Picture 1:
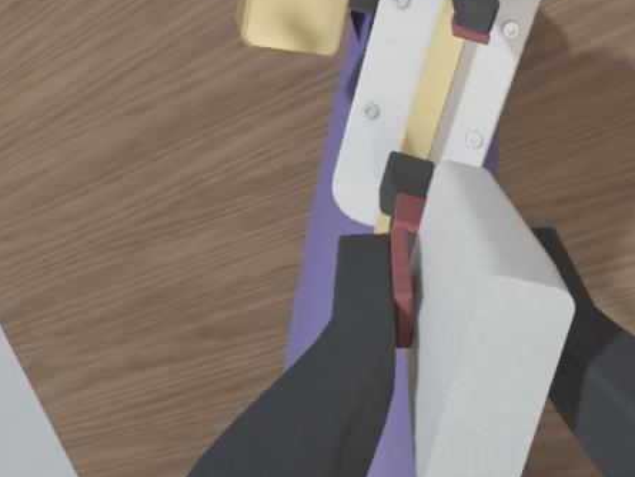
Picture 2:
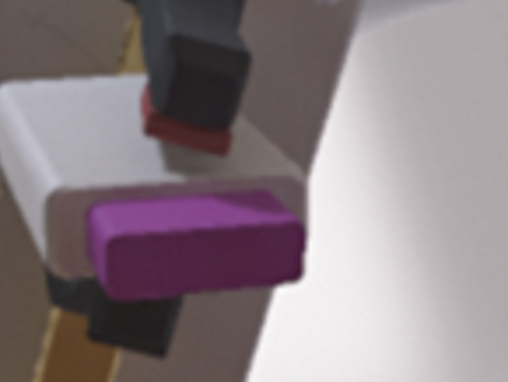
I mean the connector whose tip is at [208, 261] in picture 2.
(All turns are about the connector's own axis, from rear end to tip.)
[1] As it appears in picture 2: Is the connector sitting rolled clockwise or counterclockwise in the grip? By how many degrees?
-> Counterclockwise, 16°

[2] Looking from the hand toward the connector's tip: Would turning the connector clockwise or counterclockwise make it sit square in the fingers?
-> Counterclockwise

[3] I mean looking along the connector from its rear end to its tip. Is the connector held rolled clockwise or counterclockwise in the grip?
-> Clockwise
